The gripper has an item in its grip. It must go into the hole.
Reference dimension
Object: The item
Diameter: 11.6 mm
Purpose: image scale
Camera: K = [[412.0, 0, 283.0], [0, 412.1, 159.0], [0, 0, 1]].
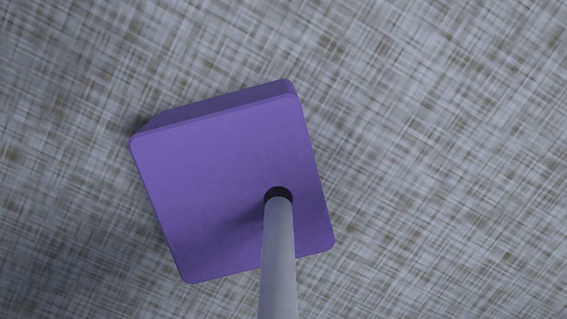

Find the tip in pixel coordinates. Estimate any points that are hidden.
(278, 207)

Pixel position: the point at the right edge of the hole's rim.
(292, 199)

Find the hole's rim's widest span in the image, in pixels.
29 px

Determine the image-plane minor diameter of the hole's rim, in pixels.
26 px

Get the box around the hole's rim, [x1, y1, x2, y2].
[263, 186, 292, 213]

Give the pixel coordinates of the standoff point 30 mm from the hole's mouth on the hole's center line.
(280, 234)

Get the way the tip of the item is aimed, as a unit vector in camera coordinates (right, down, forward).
[-0.01, -0.38, 0.93]

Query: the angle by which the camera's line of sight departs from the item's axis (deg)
29°

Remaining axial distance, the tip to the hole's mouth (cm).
0.3 cm

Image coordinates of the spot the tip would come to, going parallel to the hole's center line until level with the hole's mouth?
(278, 204)

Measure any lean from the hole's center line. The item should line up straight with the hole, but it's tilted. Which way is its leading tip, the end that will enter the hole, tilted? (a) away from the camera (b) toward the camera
b

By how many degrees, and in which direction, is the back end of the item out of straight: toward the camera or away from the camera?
4°, away from the camera

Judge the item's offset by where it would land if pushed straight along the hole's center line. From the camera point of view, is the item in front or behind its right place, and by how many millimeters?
Behind, 2 mm

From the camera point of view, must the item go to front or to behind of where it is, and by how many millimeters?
To front, 2 mm

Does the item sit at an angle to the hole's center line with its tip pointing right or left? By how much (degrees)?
right, 2°

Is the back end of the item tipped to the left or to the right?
left
